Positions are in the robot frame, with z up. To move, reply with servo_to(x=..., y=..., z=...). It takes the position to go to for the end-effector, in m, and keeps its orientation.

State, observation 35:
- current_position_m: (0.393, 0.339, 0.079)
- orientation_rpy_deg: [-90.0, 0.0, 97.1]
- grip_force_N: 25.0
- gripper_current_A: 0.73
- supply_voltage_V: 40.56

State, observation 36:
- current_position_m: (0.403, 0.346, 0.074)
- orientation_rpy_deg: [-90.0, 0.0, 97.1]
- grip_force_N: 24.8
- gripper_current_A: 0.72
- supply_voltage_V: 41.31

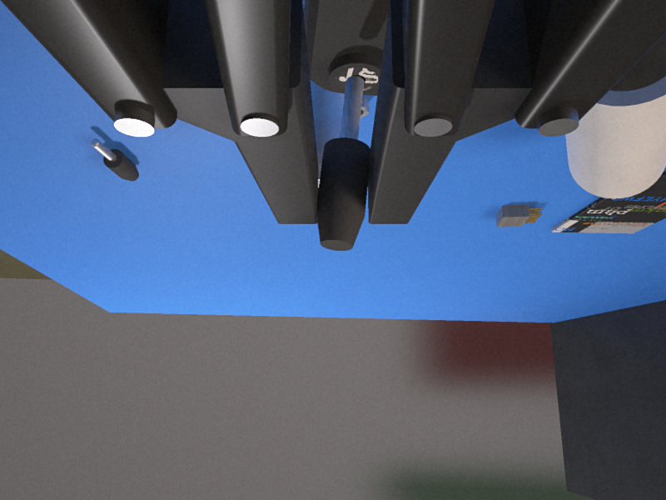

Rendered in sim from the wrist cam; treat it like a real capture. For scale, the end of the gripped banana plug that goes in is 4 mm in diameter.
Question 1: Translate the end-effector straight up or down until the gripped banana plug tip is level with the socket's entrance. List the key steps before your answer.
Now at (0.403, 0.346, 0.074)
Move by (0.000, 0.000, -0.004)
x: 0.403 + 0.000 = 0.403
y: 0.346 + 0.000 = 0.346
z: 0.074 - 0.004 = 0.070
So: servo_to(x=0.403, y=0.346, z=0.070)
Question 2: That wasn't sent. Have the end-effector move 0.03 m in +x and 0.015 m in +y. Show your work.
Now at (0.403, 0.346, 0.074)
Move by (0.030, 0.015, 0.000)
x: 0.403 + 0.030 = 0.433
y: 0.346 + 0.015 = 0.361
z: 0.074 + 0.000 = 0.074
So: servo_to(x=0.433, y=0.361, z=0.074)
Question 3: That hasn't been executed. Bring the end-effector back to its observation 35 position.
servo_to(x=0.393, y=0.339, z=0.079)
